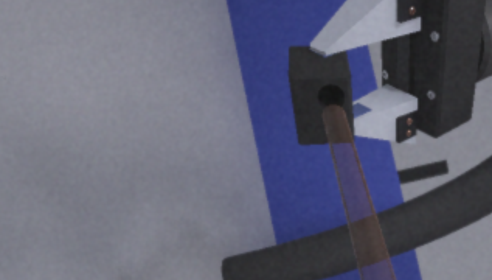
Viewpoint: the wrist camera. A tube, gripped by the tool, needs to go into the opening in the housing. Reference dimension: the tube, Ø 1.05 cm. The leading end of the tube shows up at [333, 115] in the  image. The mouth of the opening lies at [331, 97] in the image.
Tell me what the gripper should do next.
Swing the tube's tail end 4.0 deg left, pivoting on its tip. Move the tube 2 mm away from the camera. Then guide it straight in.
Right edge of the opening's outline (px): [345, 96]
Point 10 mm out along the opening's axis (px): [332, 107]
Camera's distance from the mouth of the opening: 26.0 cm
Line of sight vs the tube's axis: 27.7 deg
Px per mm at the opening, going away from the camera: 2.0
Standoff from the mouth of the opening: 21 mm
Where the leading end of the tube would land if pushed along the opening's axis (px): [331, 94]
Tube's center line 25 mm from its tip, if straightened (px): [337, 144]
